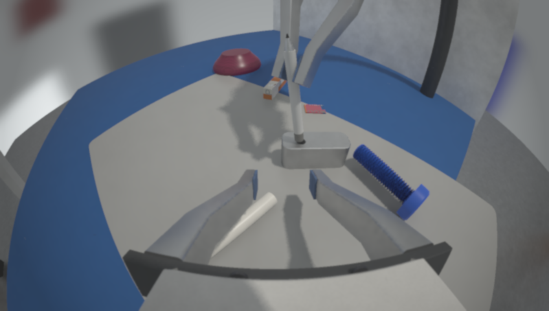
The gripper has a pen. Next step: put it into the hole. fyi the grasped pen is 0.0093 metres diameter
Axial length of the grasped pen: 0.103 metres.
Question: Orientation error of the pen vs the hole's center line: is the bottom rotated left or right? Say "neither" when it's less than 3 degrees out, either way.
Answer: Right
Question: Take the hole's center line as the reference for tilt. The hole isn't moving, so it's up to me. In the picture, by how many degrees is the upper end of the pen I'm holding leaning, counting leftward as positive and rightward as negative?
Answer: 9°
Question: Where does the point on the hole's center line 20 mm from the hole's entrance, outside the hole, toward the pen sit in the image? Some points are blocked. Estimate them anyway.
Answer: (302, 125)
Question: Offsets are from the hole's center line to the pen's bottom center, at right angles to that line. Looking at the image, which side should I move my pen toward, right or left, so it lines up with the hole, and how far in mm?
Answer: Right, 2.0 mm
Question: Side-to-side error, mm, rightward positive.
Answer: -2.0 mm
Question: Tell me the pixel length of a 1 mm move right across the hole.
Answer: 1.0
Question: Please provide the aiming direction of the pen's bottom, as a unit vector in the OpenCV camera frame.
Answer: [0.15, 0.73, 0.67]
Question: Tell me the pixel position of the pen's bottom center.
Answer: (299, 139)
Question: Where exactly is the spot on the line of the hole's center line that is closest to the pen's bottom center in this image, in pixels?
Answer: (301, 139)
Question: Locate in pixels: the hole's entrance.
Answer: (301, 141)
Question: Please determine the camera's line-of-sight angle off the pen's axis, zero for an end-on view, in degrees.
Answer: 51 degrees
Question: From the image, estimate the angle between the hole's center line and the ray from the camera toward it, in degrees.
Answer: 50 degrees
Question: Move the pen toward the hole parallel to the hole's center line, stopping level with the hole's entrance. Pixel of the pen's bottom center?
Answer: (299, 142)
